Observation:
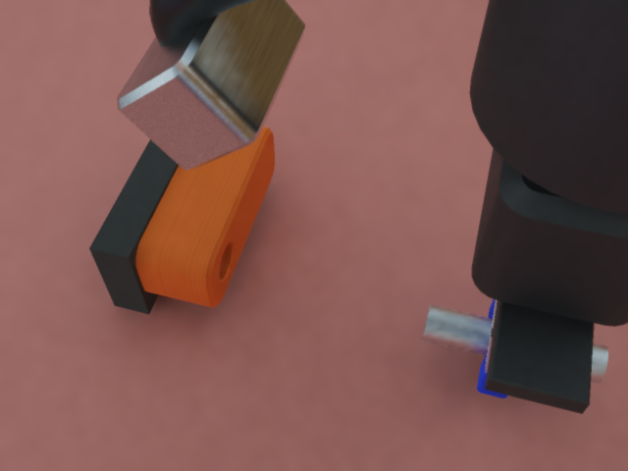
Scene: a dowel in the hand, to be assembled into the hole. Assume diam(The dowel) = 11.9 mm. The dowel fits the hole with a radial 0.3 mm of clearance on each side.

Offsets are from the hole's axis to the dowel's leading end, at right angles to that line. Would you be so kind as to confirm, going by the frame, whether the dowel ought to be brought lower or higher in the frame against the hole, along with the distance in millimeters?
Higher, 4.1 mm
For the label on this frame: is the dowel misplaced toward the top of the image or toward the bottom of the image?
Bottom
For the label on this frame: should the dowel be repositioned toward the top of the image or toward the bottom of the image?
Top
